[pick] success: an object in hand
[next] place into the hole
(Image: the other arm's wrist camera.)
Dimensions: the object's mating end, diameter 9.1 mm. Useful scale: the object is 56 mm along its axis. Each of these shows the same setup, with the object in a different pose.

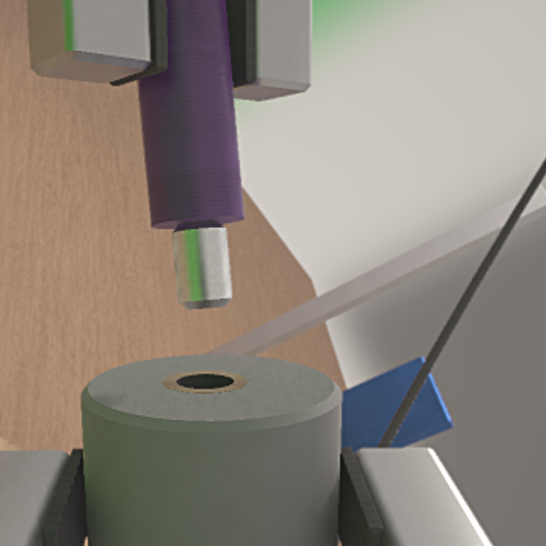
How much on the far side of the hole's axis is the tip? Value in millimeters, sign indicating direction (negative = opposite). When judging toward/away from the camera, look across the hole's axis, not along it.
3.9
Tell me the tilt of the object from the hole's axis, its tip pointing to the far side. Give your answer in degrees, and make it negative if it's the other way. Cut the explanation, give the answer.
-8
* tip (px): (205,308)

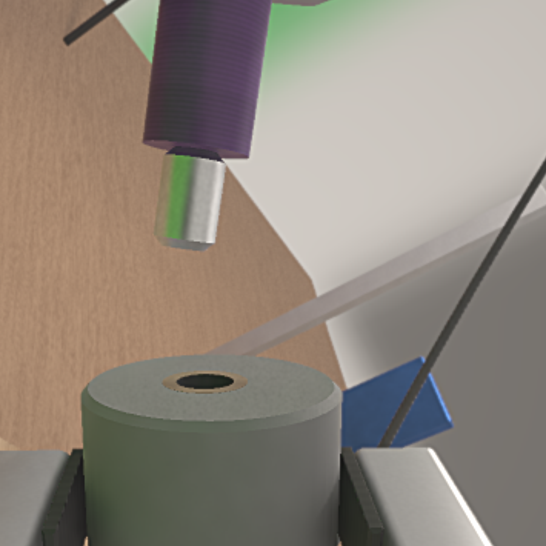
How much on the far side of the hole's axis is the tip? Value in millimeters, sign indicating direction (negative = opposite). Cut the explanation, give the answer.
-7.2
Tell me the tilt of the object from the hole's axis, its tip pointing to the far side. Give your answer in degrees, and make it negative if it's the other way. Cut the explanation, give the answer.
-2
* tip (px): (182,248)

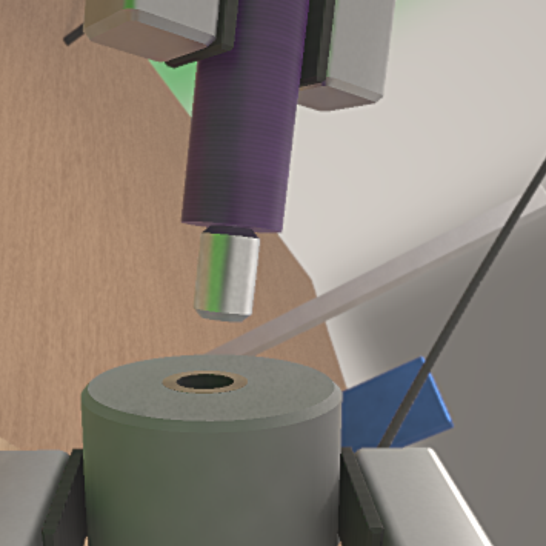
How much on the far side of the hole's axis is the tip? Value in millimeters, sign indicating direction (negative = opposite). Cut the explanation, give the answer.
-4.5
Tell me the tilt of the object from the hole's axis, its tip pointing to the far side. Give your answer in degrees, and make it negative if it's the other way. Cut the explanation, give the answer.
-5
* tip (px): (221,319)
